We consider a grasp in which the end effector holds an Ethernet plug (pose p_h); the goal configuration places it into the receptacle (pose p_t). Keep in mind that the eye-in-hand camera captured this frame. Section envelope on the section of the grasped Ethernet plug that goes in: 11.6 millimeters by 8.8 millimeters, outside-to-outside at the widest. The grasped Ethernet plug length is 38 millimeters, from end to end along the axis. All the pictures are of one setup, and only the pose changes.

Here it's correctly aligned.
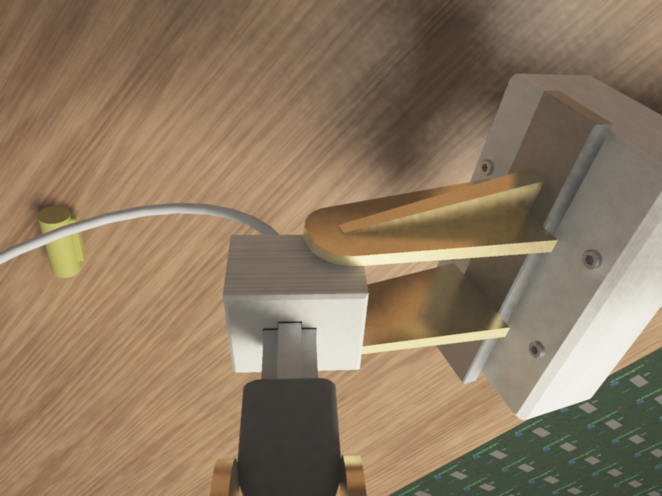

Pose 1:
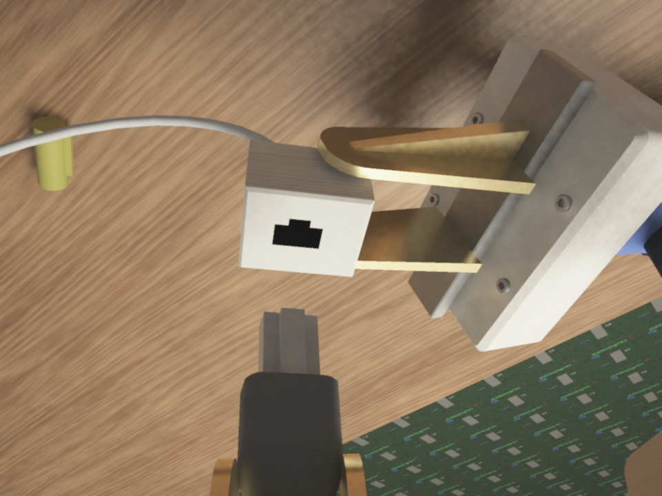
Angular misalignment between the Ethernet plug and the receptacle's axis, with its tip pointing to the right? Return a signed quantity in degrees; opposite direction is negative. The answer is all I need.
-1
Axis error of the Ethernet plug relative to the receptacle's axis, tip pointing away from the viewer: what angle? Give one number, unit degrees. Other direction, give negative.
-10
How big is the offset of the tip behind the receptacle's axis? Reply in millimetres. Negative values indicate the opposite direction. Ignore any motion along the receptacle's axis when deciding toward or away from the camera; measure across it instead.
1.9
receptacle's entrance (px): (297,236)
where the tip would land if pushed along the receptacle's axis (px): (288,242)
